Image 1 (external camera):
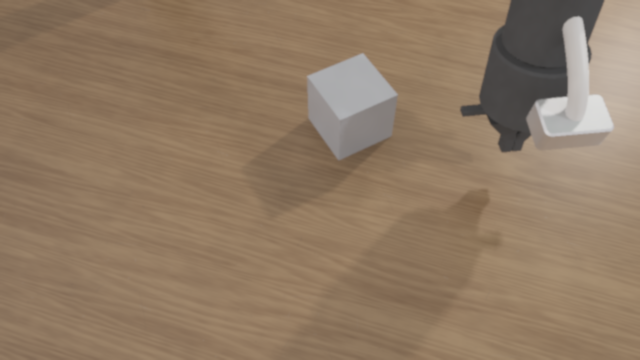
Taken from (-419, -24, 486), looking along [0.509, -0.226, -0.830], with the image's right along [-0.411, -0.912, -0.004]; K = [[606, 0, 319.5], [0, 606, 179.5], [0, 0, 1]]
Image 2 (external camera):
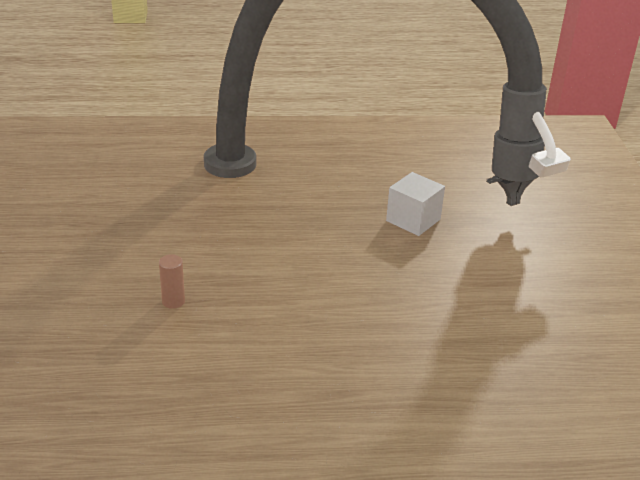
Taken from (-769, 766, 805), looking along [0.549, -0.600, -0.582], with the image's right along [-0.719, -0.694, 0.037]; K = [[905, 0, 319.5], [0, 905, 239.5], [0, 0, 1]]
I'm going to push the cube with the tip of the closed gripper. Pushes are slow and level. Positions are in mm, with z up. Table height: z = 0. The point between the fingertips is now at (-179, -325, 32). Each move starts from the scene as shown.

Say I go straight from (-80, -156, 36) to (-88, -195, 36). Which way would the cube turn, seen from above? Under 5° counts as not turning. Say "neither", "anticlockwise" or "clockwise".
anticlockwise

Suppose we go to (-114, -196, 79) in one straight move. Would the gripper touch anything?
No.

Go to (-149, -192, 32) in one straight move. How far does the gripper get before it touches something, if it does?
All the way
